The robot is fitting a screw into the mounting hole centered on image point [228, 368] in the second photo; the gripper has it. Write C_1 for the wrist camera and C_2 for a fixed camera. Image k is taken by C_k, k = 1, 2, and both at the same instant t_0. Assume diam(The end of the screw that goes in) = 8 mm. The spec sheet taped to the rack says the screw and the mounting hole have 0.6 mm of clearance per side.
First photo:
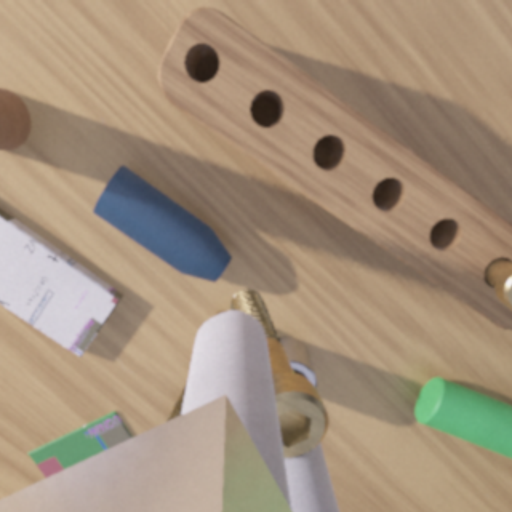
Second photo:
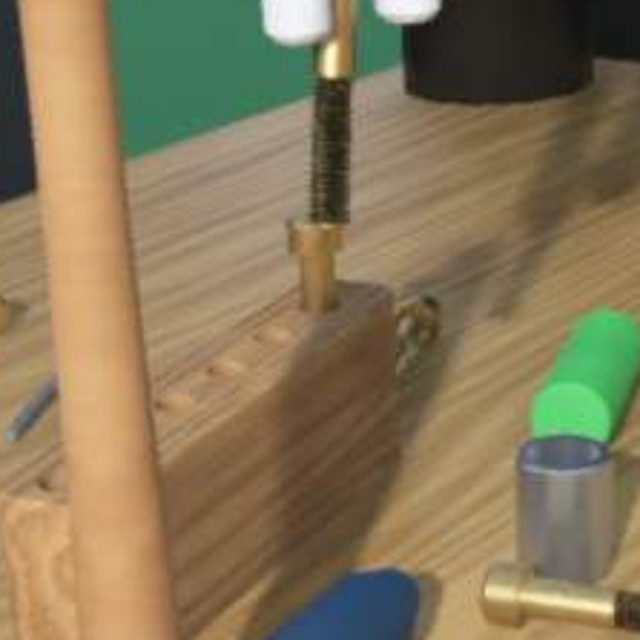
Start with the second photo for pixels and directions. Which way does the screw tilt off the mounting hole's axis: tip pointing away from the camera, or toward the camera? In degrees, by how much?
Toward, 8°
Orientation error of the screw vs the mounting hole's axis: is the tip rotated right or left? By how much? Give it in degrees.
Left, 5°
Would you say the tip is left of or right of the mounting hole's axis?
Right
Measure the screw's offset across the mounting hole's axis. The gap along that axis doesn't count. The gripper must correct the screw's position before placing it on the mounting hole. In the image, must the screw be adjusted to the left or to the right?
To the left
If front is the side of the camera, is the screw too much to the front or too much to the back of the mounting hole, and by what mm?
Too much to the front, 37.7 mm.
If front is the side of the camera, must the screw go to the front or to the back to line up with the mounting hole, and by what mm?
To the back, 37.7 mm.
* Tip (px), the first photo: [247, 304]
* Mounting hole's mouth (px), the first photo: [388, 194]
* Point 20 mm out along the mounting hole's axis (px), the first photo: [405, 203]
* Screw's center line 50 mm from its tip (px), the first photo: [288, 422]
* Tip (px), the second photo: [329, 224]
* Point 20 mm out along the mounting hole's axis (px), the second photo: [220, 275]
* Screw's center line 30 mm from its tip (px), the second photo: [333, 55]
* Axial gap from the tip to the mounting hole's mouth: 40.7 mm
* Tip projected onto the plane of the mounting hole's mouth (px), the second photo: [341, 431]
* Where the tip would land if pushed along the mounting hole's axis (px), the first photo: [248, 265]
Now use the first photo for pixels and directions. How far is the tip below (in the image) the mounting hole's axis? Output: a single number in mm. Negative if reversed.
20.0
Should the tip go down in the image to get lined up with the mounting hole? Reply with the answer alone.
No
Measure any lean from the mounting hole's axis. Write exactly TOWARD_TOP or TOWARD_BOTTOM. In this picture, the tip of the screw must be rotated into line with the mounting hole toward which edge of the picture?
TOWARD_BOTTOM
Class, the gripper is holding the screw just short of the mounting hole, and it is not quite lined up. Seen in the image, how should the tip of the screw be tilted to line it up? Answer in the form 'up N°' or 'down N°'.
down 5°
